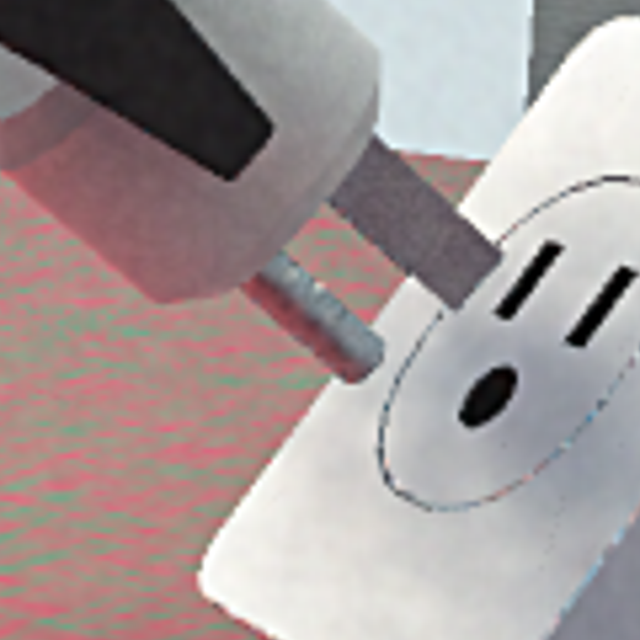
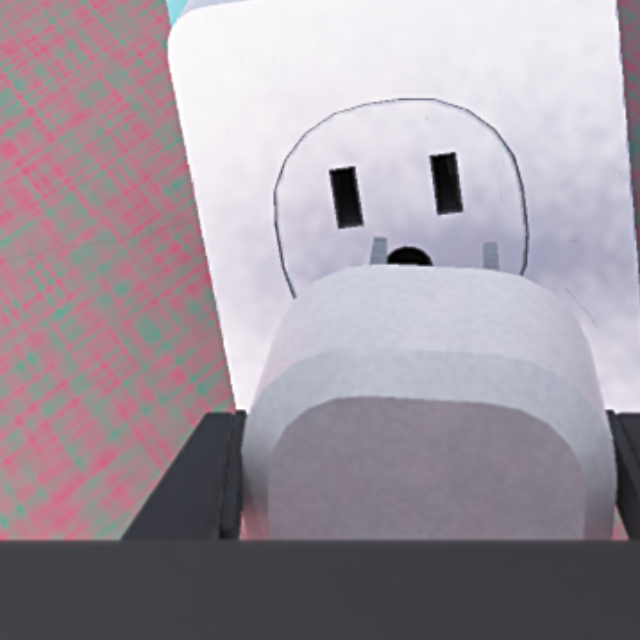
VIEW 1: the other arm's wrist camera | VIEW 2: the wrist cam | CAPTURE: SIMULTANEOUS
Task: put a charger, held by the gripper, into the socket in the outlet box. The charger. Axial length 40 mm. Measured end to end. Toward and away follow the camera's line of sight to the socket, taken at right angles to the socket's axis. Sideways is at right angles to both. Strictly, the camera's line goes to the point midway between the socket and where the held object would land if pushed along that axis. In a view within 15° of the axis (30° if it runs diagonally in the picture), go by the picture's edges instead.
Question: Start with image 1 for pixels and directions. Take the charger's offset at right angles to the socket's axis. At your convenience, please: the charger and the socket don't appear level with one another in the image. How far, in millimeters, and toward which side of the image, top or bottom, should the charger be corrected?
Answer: Toward the top, 4.4 mm
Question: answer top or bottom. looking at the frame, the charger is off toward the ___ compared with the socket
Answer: bottom
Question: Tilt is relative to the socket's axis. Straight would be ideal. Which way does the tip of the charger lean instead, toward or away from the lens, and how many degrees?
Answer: Toward the lens, 6°
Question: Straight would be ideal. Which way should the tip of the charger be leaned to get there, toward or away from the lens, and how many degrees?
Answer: Away from the lens, 6°
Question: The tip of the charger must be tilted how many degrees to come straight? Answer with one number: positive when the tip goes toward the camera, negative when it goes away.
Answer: -6°
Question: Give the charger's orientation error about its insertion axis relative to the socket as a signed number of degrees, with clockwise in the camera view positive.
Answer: 9°
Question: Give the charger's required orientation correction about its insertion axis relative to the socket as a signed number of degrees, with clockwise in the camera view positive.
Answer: -9°
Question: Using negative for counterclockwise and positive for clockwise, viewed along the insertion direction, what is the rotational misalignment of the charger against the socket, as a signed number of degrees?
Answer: +9°
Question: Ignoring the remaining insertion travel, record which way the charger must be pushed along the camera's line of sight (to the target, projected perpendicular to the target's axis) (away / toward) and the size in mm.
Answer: Away, 3.1 mm
